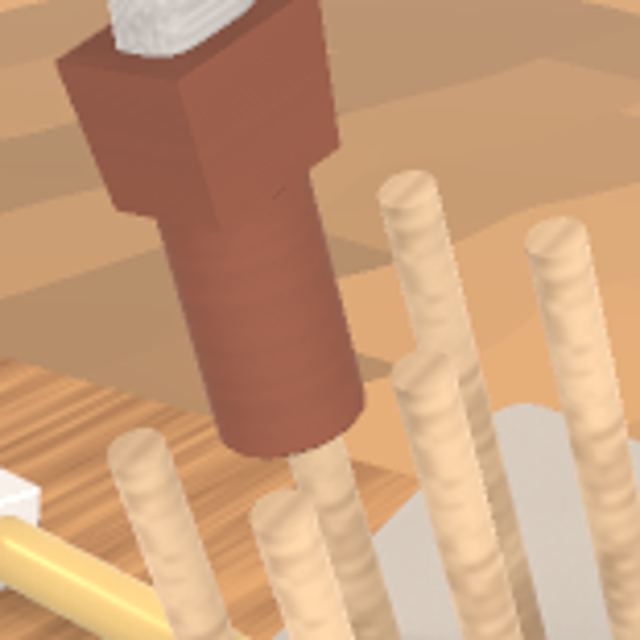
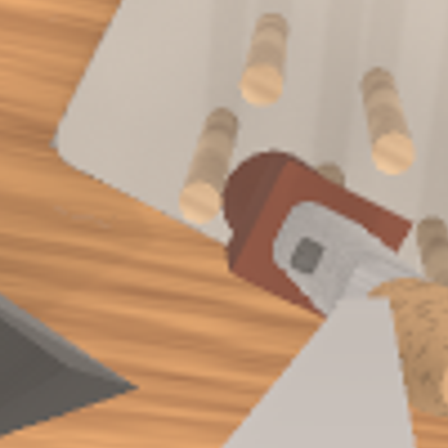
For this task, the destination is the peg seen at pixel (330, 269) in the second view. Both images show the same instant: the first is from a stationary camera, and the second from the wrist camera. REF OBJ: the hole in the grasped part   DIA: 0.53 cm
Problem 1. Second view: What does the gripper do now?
Swing the grasped part's back end 10° to the left and 3° toward the bottom of the picture, pivoting on its leading end. Move the grasped part 7.1 mm to the right and 8.8 mm toward the bottom of the picture. Then slide it straight on.
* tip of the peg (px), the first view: [421, 370]
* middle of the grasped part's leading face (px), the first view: [292, 417]
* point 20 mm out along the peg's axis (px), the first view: [369, 171]
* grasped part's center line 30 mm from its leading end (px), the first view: [198, 73]
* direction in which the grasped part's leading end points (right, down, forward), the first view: [0.28, 0.77, 0.57]
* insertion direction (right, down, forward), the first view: [0.29, 0.65, 0.70]
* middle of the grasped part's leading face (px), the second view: [271, 200]
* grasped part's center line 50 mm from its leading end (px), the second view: [352, 275]
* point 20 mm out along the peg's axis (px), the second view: [332, 309]
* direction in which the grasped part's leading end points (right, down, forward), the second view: [-0.17, -0.16, 0.97]
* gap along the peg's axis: 1.9 mm
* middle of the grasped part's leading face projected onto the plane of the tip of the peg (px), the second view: [272, 197]
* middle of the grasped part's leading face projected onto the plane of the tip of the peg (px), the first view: [298, 434]

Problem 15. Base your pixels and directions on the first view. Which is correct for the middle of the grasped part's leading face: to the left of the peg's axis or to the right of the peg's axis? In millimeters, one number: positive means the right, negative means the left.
-10.8

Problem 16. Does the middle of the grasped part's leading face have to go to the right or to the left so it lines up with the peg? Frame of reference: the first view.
right
